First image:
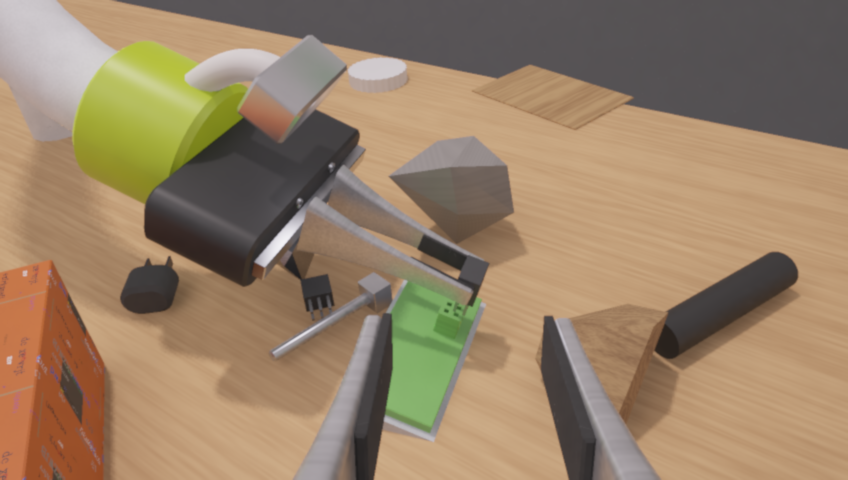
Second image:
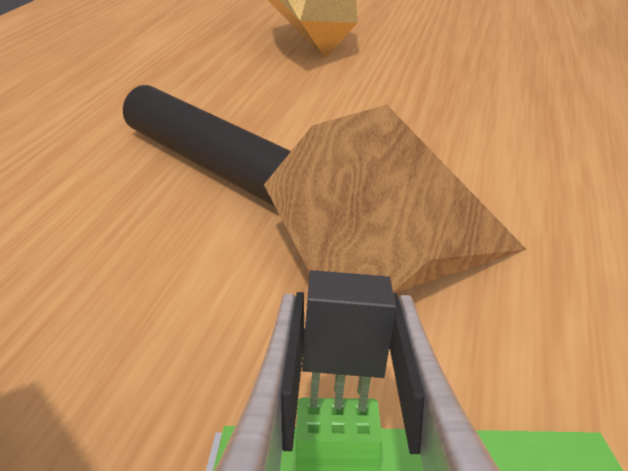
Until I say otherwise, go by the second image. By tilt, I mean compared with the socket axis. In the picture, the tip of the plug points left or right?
left
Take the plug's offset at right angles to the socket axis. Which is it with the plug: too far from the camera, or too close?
Too far from the camera, 3.6 mm.
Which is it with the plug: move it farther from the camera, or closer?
Move it closer to the camera, 3.6 mm.
